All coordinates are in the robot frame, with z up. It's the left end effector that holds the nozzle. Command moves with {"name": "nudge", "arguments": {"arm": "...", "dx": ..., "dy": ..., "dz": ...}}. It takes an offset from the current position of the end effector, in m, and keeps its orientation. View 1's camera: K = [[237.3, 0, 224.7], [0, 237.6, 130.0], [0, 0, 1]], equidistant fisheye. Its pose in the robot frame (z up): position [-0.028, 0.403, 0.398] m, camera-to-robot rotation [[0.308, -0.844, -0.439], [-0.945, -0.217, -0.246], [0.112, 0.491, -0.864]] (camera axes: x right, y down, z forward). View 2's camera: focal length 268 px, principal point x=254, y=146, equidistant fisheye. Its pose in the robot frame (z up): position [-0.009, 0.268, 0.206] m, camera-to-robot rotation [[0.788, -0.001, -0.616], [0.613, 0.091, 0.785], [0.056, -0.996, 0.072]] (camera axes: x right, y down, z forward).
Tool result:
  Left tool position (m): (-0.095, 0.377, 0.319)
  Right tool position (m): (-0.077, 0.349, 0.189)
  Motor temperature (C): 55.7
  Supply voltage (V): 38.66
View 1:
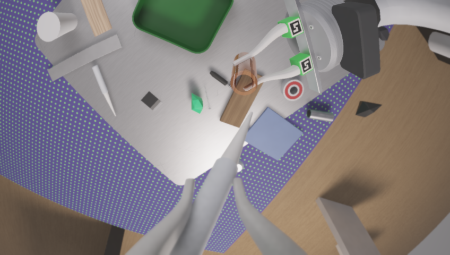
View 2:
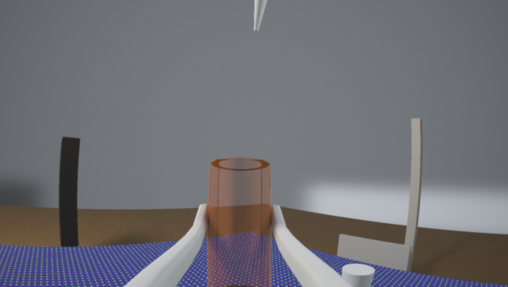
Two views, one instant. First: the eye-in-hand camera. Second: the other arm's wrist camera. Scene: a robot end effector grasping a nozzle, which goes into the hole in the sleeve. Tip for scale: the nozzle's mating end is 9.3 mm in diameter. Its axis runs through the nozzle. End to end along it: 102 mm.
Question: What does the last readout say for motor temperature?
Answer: 55.7 C

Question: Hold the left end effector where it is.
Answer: {"name": "nudge", "arguments": {"arm": "left", "dx": 0.000, "dy": 0.000, "dz": 0.000}}
